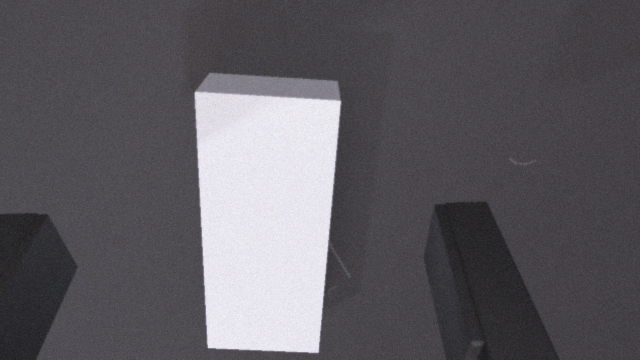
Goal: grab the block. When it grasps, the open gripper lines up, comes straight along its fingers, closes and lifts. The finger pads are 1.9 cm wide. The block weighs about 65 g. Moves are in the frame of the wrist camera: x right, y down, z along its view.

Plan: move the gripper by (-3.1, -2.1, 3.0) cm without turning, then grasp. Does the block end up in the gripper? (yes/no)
no
